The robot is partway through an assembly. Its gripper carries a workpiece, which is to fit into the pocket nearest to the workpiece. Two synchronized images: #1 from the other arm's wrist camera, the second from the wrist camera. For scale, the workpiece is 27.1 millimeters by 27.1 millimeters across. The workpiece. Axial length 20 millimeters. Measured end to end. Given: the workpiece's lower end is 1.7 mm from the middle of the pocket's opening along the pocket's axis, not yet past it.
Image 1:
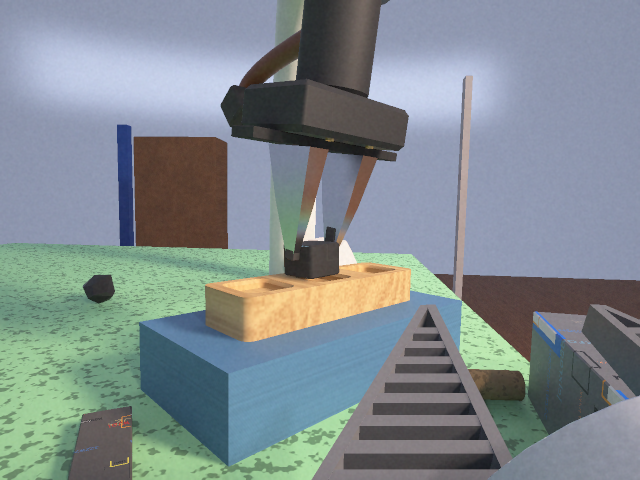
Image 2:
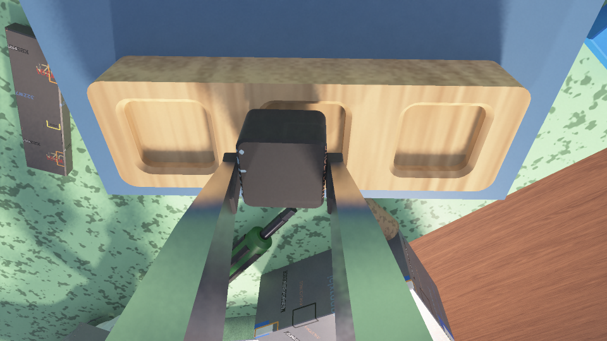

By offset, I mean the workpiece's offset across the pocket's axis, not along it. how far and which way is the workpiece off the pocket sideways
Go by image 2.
6.4 mm left
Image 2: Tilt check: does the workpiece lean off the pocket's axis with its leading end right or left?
Right
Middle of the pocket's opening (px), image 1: (319, 275)
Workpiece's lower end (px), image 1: (311, 274)
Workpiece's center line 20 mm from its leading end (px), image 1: (311, 243)
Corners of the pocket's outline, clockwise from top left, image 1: (288, 275), (320, 270), (350, 276), (318, 281)
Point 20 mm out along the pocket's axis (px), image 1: (320, 245)
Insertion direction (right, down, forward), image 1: [-0.02, 1.00, 0.09]
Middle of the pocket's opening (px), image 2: (304, 141)
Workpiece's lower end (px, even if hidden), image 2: (286, 142)
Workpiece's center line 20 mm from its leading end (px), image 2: (281, 176)
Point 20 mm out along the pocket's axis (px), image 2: (304, 176)
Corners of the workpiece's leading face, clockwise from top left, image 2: (248, 109), (323, 111), (320, 171), (254, 169)
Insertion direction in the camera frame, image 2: [0.01, -0.62, 0.78]
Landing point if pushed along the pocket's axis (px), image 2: (286, 140)
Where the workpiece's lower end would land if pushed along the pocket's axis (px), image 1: (311, 276)
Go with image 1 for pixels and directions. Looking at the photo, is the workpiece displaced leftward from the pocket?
Yes
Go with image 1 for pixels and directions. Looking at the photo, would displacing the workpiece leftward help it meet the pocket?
No
